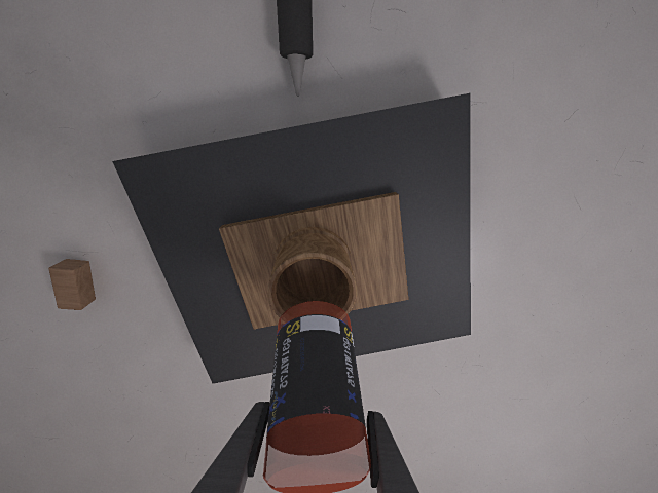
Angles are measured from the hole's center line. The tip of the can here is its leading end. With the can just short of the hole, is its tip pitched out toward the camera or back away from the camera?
Out toward the camera
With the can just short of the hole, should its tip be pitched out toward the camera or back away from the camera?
Back away from the camera
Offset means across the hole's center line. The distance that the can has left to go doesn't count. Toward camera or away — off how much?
13.4 mm away from the camera.
